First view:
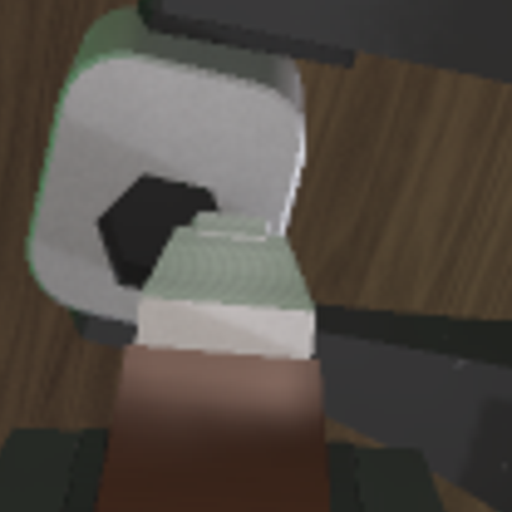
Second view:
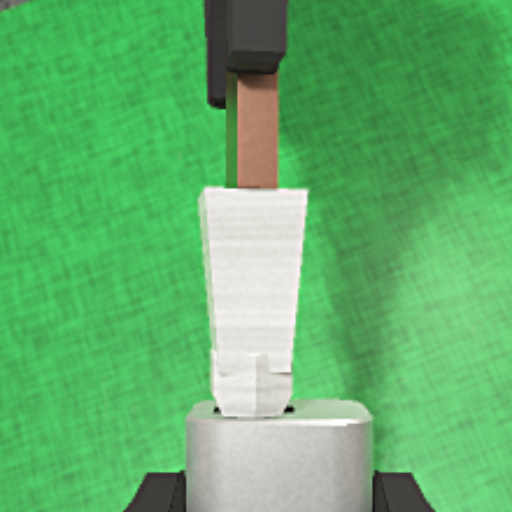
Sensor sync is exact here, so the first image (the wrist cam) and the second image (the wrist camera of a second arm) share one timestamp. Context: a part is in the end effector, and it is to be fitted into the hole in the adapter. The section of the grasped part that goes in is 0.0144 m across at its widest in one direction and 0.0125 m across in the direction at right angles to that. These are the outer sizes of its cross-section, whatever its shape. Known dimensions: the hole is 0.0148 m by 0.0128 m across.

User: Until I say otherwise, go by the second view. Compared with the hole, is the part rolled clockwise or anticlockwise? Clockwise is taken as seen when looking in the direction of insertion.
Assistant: Anticlockwise
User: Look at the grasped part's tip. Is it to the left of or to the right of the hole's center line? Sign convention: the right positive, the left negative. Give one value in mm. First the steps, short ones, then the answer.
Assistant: Tip at [250, 413], hole at [254, 409]
Gap along the axis ≈ 0.3 mm
Pushed straight in, it lands at [250, 415]
Its miss has a component of 3.4 px to the left
Scale that way ≈ 5.97 px/mm
Offset = 3.4 / 5.97 = 0.6 mm
So: -0.6
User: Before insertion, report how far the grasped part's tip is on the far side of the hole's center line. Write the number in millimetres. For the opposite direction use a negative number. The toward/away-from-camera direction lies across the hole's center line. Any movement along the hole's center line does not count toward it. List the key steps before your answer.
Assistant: The second view: tip at [250, 413], hole at [254, 409]
The first view: tip at [228, 256], hole at [164, 237]
Let g be the gap along the axis, d the offset away from the second view's camera, and s the offset to the right in the second view
s ≈ -0.6 mm
In the second view it looks -0.7 mm out along the axis: 0.99 g + 0.13 d = -0.7
In the first view it looks 7.4 mm across the axis (right is positive): -1.0 d + 0.05 s = 7.4
Solving: g = 0.3 mm, d = -7.4 mm
So: -7.4
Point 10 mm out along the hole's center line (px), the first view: [159, 268]
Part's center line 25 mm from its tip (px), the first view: [223, 340]
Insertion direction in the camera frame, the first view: [0.00, -0.32, 0.95]
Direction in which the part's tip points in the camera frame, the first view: [0.00, -0.32, 0.95]
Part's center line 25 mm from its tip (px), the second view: [250, 259]
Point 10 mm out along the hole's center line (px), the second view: [254, 351]
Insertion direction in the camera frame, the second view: [0.00, 1.00, 0.06]
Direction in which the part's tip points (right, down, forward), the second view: [0.00, 1.00, 0.06]
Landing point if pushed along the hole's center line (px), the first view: [228, 255]
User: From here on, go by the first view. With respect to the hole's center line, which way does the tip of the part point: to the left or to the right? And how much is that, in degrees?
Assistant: 0°
